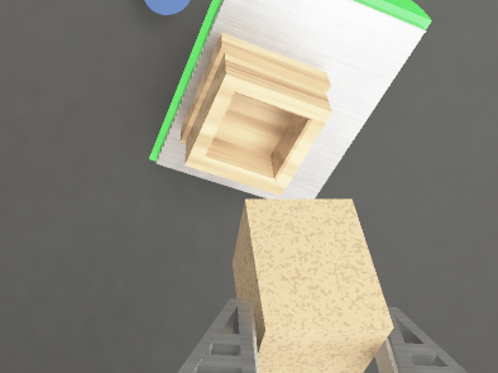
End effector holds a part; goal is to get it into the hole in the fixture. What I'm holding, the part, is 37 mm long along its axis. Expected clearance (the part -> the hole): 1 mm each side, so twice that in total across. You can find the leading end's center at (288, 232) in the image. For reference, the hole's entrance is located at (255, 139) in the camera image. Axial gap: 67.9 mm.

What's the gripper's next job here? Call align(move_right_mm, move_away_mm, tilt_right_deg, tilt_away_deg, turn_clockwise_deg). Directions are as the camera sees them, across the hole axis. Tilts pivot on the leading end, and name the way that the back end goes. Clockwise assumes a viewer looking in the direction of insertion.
align(-6.3, 12.3, -2, -11, 17)
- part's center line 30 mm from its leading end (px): (309, 329)
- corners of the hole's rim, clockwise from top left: (235, 94), (309, 120), (274, 180), (205, 158)
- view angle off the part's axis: 54 degrees
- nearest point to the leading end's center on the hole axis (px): (271, 265)
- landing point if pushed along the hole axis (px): (268, 110)
